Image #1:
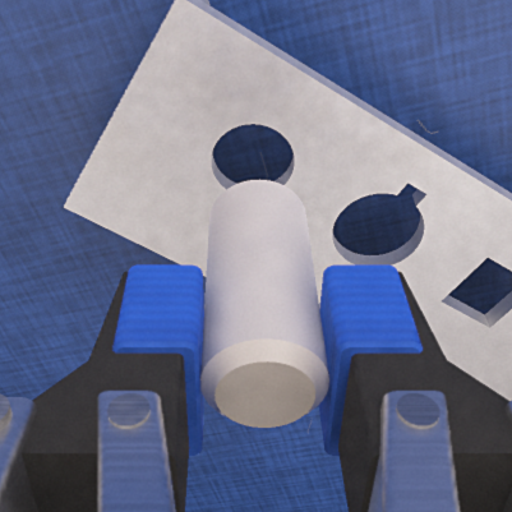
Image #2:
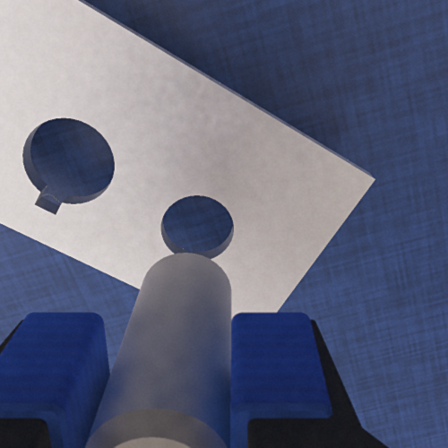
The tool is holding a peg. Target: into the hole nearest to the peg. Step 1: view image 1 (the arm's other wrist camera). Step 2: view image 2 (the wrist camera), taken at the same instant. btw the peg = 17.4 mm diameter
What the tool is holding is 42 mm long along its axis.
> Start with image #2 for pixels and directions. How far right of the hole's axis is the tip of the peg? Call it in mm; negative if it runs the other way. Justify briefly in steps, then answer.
Tip at [187, 287], hole at [197, 229]
Gap along the axis ≈ 22.7 mm
Pushed straight in, it lands at [192, 235]
Its miss has a component of 3.9 px left
Scale that way ≈ 4.16 px/mm
Offset = 3.9 / 4.16 = 0.9 mm
Answer: -0.9

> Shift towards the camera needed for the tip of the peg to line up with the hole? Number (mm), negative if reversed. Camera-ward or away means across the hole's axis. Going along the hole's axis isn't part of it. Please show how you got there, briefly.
Image #2: tip at [187, 287], hole at [197, 229]
Image #1: tip at [257, 214], hole at [252, 162]
Let g be the gap along the axis, d the offset away from image #2's camera, and s the offset to the right in image #2
s ≈ -0.9 mm
In image #2 it looks 11.6 mm out along the axis: 0.44 g + 0.9 d + 0.01 s = 11.6
In image #1 it looks 9.4 mm out along the axis: 0.48 g - 0.87 d - 0.09 s = 9.4
Solving: g = 22.7 mm, d = 1.8 mm
Answer: +1.8

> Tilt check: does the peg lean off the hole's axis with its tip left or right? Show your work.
Tip at [187, 287]
30 mm back along its center line: [168, 403]
If it were straight, that would be at [175, 408]
The difference has a component of 7.7 px left
At about 7.33 px/mm, that's 7.7 / 7.33 = 1.1 mm
Its tail end leans asin(1.1 / 30) = 2° that way, so its tip points right
Answer: Right

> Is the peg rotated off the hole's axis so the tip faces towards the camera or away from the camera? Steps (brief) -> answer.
If it were straight, the peg would be seen about 33° from end-on
It's seen about 31° from end-on
Its tail end leans 33 - 31 = 2° towards the camera, so its tip points away from the camera
Answer: Away
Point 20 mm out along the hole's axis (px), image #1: [251, 214]
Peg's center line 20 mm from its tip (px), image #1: [260, 287]
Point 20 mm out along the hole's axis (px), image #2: [193, 272]
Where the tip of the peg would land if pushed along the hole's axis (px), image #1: [258, 154]

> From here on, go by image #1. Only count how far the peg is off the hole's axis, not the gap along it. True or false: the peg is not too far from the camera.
True

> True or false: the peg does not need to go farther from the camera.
False

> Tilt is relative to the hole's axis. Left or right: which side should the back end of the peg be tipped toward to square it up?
Left
